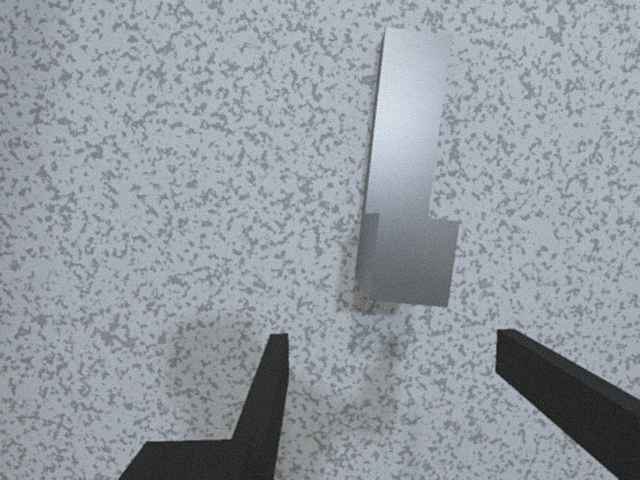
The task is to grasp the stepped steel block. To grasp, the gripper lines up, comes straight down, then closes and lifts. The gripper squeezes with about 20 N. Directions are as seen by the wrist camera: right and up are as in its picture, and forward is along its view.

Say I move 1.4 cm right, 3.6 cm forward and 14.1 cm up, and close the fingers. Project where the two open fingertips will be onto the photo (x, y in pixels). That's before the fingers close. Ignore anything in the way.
[325, 28] and [477, 28]

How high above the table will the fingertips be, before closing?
3.1 cm

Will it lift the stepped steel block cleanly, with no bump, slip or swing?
No
